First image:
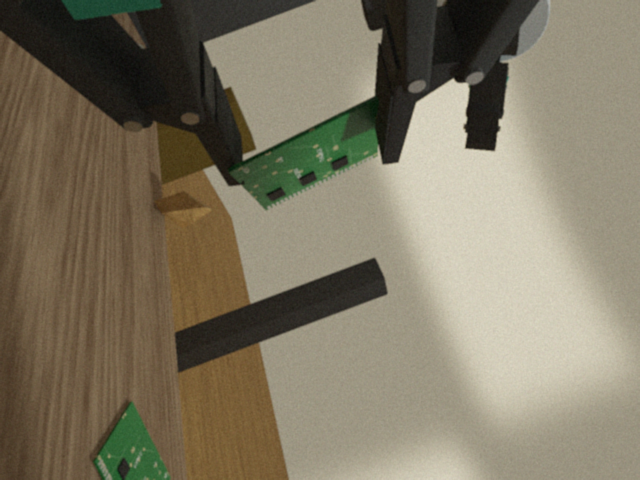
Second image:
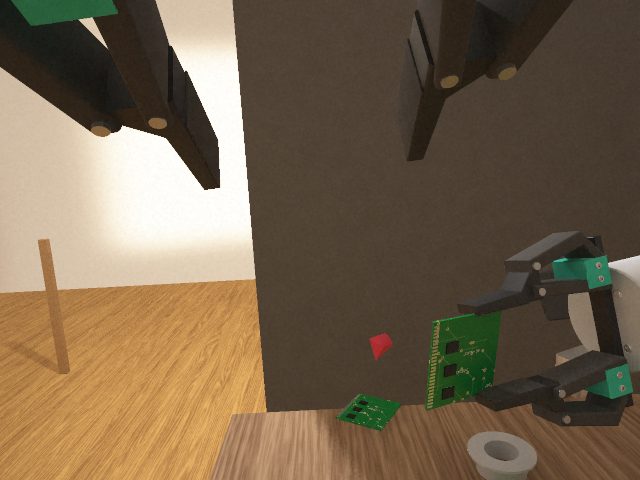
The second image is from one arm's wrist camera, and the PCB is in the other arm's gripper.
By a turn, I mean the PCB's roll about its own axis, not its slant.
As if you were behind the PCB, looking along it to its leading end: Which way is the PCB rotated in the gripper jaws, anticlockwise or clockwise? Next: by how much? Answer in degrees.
17° anticlockwise
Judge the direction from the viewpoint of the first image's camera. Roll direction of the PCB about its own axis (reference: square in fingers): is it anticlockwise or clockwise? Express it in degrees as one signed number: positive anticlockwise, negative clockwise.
17
